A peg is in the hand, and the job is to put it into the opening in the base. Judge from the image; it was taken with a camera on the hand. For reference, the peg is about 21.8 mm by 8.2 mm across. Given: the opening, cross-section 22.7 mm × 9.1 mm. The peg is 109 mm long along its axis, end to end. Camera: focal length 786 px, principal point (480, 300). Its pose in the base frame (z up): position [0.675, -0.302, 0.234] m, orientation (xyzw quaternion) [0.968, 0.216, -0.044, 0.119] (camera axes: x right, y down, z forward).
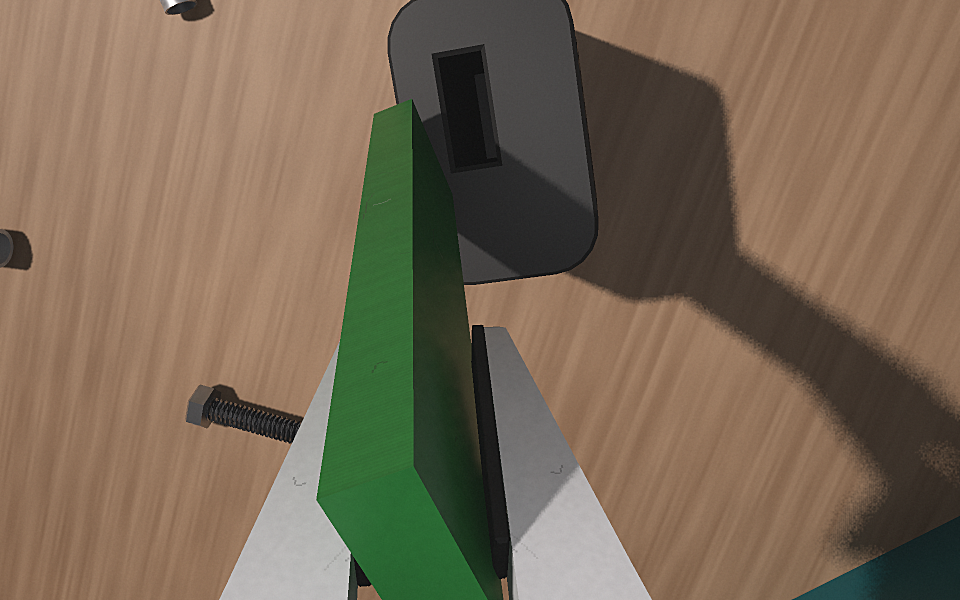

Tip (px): (414, 155)
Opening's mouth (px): (467, 110)
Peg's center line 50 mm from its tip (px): (415, 263)
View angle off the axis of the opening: 8.9 degrees
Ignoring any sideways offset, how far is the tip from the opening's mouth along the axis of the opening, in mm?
Unclear when looking along the axis: roughly 0 to 13 mm. A look from the side would help.
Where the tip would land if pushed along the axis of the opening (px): (419, 154)
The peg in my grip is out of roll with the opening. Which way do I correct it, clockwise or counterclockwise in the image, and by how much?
Clockwise, by 11.1°.
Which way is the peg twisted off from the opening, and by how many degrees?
Counterclockwise, 11.1°
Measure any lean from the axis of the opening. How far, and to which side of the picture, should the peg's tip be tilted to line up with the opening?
11.9° to the right
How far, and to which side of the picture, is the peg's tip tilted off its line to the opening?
11.9° to the left
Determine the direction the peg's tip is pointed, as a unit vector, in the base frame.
[-0.31, 0.18, -0.94]
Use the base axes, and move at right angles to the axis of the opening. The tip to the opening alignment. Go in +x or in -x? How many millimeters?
+x, 5.5 mm
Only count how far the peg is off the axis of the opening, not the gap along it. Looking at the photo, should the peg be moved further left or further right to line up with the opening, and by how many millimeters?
Further right, 10.2 mm
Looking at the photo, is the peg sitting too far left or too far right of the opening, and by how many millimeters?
Too far left, 10.2 mm
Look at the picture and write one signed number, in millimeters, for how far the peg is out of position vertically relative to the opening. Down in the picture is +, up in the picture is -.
+9.1 mm
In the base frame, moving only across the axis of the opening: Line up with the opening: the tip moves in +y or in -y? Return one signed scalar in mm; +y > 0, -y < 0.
12.5
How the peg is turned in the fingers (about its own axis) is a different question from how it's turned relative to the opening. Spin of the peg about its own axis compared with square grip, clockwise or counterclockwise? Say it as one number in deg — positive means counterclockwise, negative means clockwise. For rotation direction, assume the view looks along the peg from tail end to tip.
21.1
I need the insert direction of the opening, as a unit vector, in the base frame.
[0.00, 0.00, -1.00]
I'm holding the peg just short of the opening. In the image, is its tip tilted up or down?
Up
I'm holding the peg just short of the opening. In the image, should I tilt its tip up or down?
Down
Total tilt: 20.7 degrees
